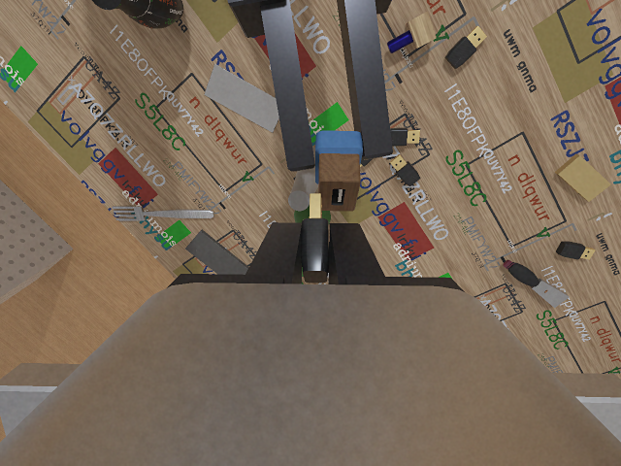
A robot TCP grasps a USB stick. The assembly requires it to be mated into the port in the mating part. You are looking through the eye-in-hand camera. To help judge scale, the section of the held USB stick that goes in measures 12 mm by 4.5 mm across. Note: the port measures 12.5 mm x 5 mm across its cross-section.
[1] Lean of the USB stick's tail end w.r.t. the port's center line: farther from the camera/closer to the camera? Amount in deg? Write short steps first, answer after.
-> If it were straight, the USB stick would be seen about 59° from end-on
It's seen about 59° from end-on
Its tail end leans 59 - 59 = 0°
Answer: 0°

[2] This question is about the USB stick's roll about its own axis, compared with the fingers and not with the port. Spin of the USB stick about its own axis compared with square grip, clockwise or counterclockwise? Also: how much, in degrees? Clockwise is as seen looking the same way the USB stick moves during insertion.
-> 3° counterclockwise
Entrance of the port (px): (338, 197)
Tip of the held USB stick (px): (316, 201)
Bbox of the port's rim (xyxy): [331, 188, 345, 205]
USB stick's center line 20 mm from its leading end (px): (315, 245)
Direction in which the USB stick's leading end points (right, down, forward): [0.02, -0.90, 0.43]
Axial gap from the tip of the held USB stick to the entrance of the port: 1.6 mm
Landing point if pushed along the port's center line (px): (316, 197)
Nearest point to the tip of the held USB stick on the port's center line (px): (338, 200)
